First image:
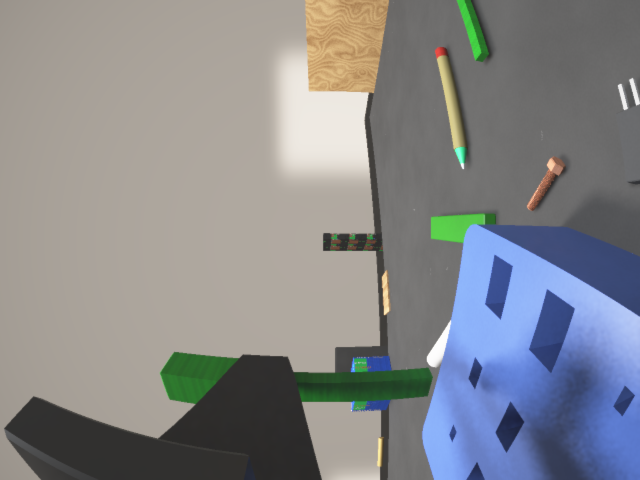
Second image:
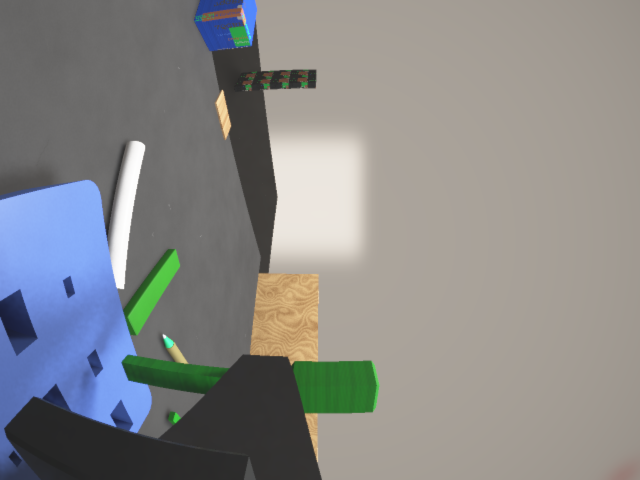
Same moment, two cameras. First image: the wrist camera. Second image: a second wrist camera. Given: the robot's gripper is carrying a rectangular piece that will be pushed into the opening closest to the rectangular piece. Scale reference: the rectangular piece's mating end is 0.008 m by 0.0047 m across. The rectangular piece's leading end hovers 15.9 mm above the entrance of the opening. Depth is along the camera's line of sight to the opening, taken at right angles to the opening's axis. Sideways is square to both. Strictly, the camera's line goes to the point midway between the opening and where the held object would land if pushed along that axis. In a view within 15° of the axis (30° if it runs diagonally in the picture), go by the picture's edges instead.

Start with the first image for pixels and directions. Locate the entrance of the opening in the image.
(475, 373)
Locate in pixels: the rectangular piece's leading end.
(428, 382)
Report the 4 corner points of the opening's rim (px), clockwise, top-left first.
(475, 356), (482, 367), (474, 389), (468, 378)
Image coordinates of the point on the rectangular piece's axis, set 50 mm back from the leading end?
(261, 385)
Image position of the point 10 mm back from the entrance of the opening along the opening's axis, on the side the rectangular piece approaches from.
(447, 377)
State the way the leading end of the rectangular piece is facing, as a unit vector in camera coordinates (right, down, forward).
[1.00, 0.00, 0.00]
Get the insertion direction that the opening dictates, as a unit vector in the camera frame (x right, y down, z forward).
[1.00, 0.00, 0.00]
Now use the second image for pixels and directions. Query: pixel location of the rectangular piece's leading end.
(127, 367)
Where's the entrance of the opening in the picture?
(95, 363)
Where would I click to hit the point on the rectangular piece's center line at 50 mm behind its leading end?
(271, 386)
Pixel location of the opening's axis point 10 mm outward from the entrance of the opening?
(115, 368)
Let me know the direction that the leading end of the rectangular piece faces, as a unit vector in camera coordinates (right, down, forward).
[-1.00, 0.00, 0.00]
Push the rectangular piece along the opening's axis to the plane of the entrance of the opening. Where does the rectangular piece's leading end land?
(94, 359)
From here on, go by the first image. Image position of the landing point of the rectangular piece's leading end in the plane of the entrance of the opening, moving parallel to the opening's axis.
(473, 376)
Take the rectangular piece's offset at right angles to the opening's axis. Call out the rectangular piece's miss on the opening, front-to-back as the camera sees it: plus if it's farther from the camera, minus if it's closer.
+1 mm
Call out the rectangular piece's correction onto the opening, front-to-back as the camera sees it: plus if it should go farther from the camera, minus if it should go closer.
-1 mm
